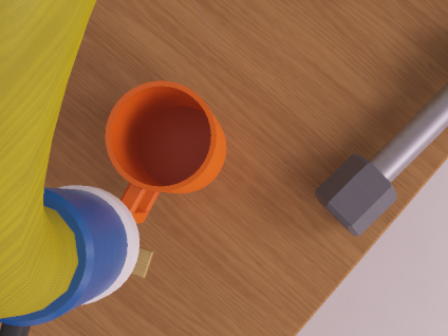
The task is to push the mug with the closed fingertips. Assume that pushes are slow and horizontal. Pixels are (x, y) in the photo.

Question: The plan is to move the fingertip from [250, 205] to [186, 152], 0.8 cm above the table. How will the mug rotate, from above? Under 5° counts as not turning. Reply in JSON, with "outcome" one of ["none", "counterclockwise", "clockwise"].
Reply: {"outcome": "counterclockwise"}
